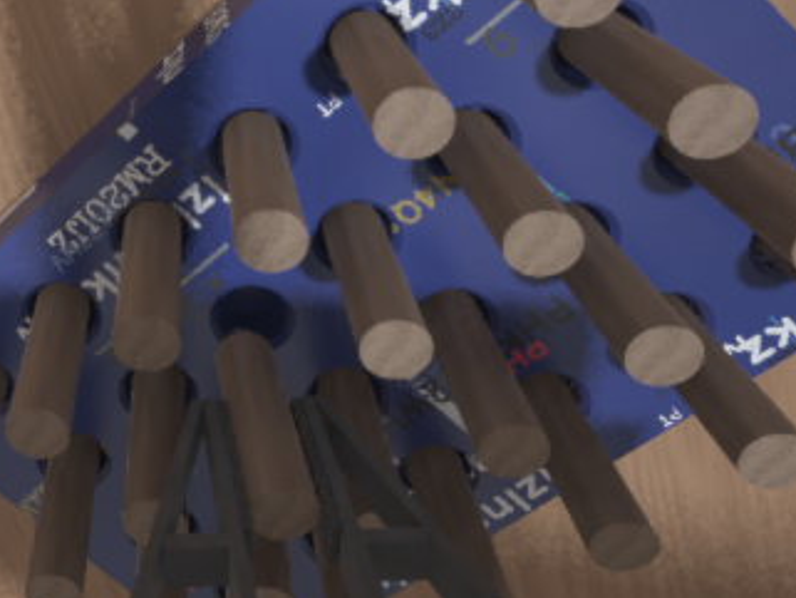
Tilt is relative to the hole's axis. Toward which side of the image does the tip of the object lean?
Left
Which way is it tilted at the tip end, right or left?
left
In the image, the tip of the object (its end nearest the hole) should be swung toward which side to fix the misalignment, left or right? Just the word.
right
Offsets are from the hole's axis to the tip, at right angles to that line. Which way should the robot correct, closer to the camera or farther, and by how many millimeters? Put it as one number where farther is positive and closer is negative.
-1.9 mm
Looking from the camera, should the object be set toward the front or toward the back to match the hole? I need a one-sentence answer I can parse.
It should be set toward the front.
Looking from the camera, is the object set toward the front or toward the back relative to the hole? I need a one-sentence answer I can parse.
It is set toward the back.
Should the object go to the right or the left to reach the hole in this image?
The right
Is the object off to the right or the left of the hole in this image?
The left
